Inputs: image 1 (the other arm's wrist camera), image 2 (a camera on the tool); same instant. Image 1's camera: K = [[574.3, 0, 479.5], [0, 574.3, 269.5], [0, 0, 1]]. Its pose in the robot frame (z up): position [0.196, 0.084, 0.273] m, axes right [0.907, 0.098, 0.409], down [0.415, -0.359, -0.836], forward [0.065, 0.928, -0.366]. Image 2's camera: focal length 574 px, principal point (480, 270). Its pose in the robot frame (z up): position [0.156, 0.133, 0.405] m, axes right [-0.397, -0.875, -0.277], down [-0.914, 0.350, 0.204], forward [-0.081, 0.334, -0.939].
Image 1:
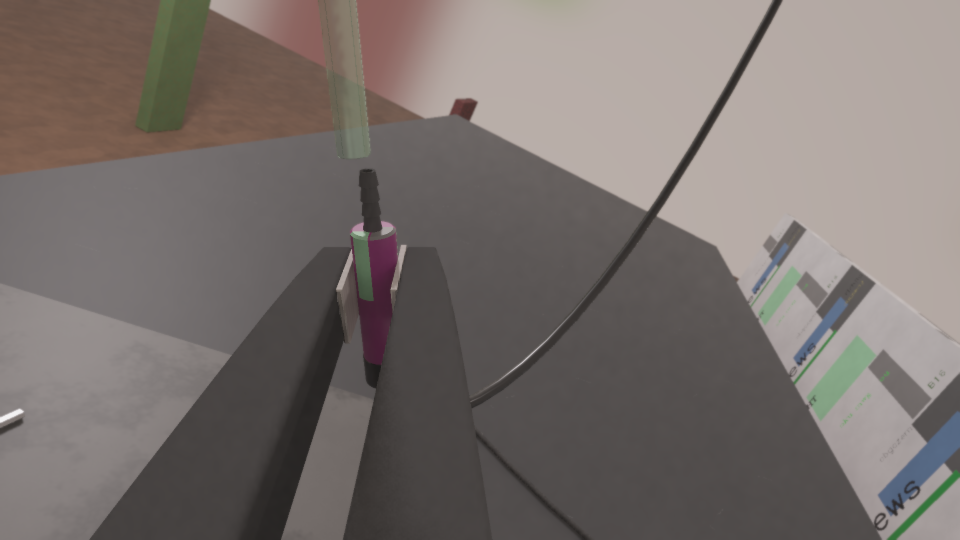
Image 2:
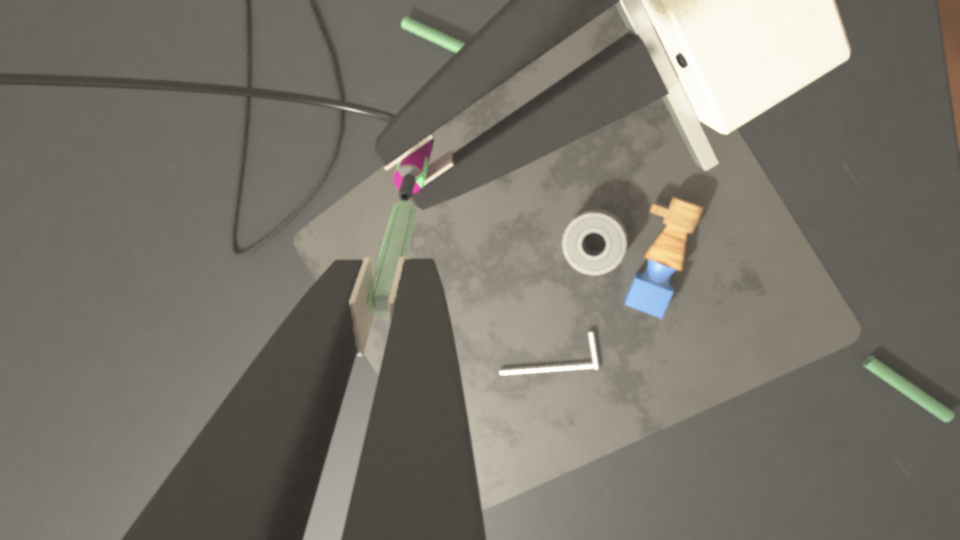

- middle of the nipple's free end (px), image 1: (367, 170)
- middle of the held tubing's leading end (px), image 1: (354, 155)
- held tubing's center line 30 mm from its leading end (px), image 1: (337, 7)
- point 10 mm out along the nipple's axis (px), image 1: (363, 125)
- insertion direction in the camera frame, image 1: [0.00, 0.89, 0.46]
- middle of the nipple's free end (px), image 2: (404, 196)
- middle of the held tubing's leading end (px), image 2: (404, 210)
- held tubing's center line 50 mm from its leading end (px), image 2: (382, 297)
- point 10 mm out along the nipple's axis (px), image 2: (400, 209)
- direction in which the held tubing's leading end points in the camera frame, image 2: [-0.01, -0.51, 0.86]
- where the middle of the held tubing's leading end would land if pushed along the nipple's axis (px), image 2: (405, 206)
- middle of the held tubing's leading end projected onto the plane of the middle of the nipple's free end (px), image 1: (355, 168)

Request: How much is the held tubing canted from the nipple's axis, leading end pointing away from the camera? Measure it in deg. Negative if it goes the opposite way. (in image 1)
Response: 0

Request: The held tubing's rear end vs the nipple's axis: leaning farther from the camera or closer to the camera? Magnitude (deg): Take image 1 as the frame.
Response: 0°

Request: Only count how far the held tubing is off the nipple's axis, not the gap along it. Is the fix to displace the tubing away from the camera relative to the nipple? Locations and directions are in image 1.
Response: No
